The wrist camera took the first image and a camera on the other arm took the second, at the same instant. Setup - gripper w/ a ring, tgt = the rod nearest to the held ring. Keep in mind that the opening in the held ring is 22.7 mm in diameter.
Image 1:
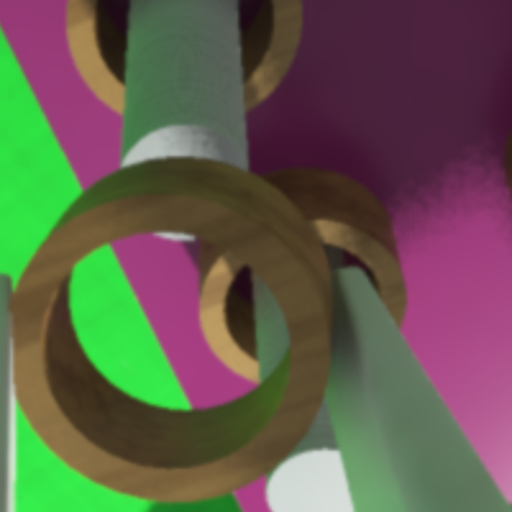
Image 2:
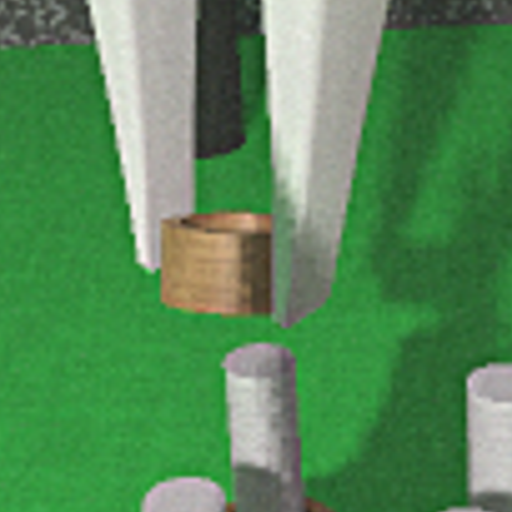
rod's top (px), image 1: (183, 183)
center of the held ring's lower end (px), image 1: (182, 303)
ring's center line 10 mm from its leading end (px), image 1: (170, 337)
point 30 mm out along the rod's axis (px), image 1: (184, 353)
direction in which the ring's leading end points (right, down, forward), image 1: [0.18, -0.41, 0.89]
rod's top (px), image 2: (259, 361)
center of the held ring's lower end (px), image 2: (239, 299)
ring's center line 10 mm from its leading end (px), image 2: (240, 246)
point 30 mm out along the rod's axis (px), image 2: (250, 219)
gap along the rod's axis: 15.2 mm
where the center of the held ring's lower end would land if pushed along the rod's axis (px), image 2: (244, 371)
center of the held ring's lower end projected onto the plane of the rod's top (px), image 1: (182, 222)

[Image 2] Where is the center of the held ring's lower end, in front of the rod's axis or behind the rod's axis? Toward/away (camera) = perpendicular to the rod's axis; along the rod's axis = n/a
in front

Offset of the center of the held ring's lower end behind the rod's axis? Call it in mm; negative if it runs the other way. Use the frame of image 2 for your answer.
-3.6

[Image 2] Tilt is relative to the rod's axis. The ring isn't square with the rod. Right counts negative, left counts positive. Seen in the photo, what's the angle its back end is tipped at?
-5°

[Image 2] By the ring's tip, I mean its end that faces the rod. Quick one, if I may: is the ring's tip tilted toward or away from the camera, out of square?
Toward

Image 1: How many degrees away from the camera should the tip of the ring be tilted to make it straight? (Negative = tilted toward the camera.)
-16°

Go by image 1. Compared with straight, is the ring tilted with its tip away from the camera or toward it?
It's tilted with its tip away from the camera.
